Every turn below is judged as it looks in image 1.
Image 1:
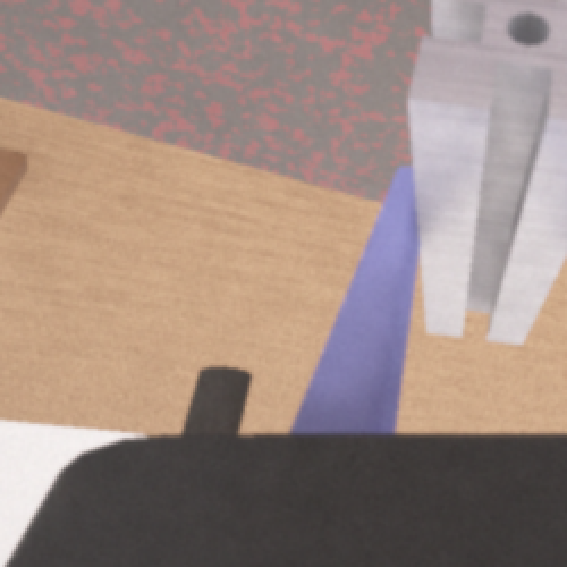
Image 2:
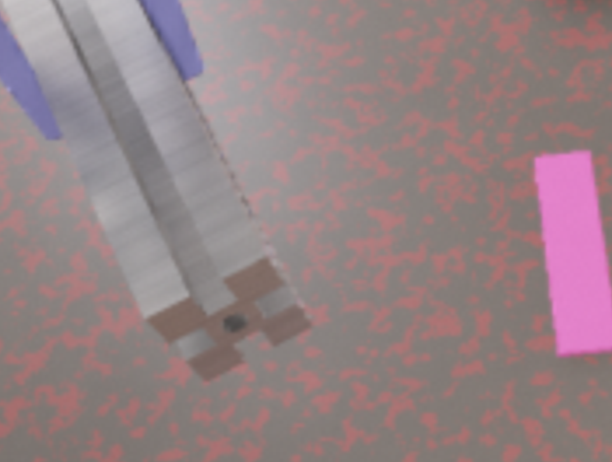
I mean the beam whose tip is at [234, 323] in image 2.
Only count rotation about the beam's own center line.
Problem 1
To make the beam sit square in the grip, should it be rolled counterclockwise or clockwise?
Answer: Counterclockwise
